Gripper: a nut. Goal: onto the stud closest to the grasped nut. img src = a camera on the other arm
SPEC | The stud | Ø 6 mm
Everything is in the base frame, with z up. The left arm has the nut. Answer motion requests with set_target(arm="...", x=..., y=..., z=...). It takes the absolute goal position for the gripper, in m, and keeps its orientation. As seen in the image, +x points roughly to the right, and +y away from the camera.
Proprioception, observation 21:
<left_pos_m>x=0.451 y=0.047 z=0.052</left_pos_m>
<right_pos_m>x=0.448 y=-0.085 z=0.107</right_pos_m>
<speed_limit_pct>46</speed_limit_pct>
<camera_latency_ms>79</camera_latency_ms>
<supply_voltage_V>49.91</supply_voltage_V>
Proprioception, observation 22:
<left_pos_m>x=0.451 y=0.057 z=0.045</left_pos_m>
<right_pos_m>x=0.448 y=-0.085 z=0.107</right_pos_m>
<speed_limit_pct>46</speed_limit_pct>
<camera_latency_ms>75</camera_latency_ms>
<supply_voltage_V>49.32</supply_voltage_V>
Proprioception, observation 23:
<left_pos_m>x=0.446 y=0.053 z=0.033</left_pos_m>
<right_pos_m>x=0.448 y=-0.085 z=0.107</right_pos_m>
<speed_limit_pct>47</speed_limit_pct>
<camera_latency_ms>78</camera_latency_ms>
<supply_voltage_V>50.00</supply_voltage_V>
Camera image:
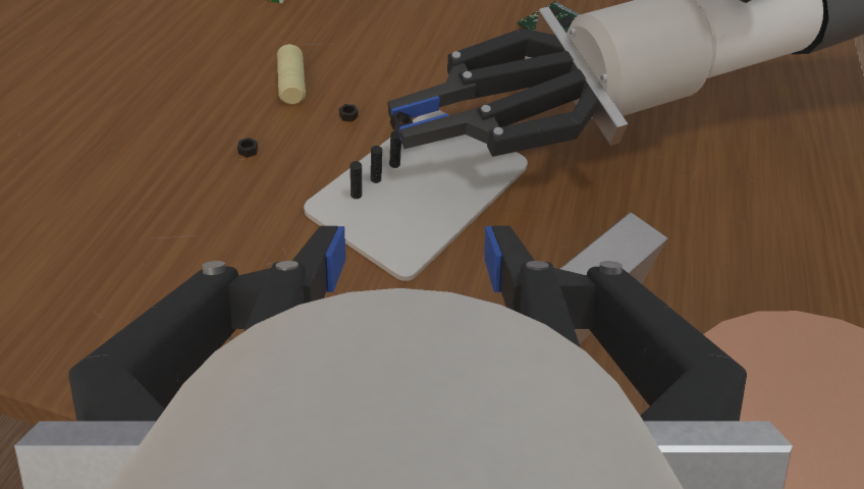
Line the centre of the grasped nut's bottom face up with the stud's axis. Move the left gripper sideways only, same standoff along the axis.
set_target(arm="left", x=0.445, y=0.054, z=0.033)
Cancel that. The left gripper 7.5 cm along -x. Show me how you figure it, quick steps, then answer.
Now at x=0.446 y=0.053 z=0.033
Move by x=-0.075 y=0.000 z=0.000
x: 0.446 - 0.075 = 0.371
y: 0.053 + 0.000 = 0.053
z: 0.033 + 0.000 = 0.033
Answer: set_target(arm="left", x=0.371, y=0.053, z=0.033)
